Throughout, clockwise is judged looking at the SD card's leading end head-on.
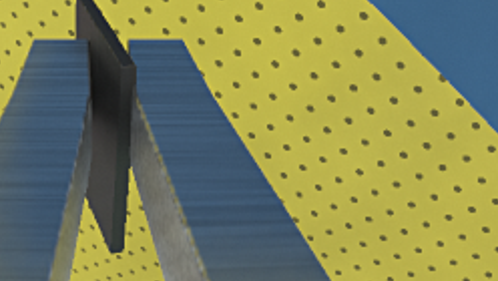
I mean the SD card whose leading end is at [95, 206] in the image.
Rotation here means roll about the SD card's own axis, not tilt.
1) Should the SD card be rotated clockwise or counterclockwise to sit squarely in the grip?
counterclockwise
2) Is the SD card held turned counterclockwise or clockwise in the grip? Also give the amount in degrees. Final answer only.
clockwise, 14°
